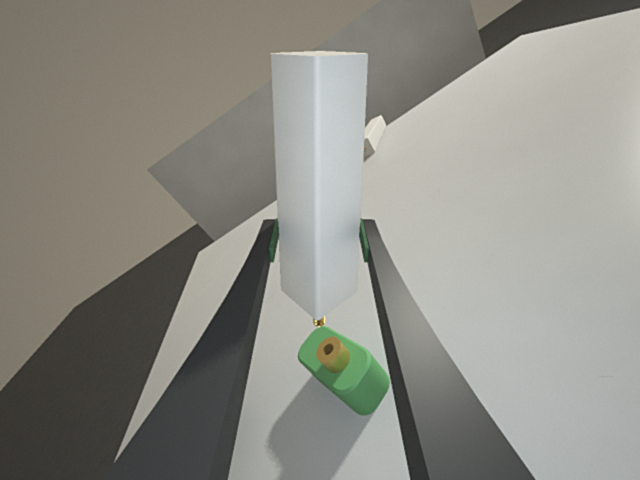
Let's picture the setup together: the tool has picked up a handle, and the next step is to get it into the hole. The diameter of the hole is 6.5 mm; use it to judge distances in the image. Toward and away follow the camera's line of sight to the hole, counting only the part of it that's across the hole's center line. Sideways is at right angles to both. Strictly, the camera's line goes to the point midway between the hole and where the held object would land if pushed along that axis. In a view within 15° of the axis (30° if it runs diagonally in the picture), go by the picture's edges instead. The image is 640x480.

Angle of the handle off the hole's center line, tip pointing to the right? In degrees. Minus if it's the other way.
-25

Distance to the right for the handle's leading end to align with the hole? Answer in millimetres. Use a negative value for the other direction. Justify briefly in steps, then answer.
Tip at (319, 322), hole at (328, 349)
Gap along the axis ≈ 19.3 mm
Pushed straight in, it lands at (338, 344)
Its miss has a component of 10.7 px to the right
Scale that way ≈ 1.98 px/mm
Offset = 10.7 / 1.98 = 5.4 mm
So: -5.4

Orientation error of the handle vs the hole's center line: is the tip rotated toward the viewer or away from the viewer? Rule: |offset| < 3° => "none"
away

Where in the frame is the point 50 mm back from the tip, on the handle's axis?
(319, 237)

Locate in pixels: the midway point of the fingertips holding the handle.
(319, 224)

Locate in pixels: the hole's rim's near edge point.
(331, 352)

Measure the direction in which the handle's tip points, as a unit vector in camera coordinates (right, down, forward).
[0.00, 0.83, 0.56]

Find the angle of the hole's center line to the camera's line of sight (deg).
46°

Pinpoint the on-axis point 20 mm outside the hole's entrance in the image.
(307, 326)

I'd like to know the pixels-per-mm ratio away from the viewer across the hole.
1.4

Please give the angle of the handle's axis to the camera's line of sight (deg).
40°
